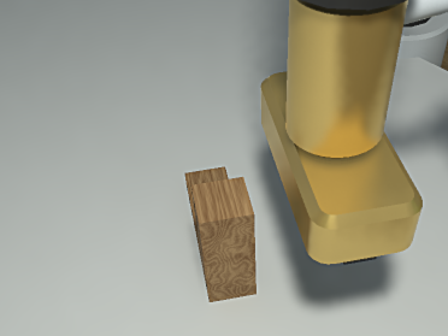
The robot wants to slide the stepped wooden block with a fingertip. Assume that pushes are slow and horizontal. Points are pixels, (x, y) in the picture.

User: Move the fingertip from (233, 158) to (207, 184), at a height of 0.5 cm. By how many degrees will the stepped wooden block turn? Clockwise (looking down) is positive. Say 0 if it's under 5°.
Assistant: -8
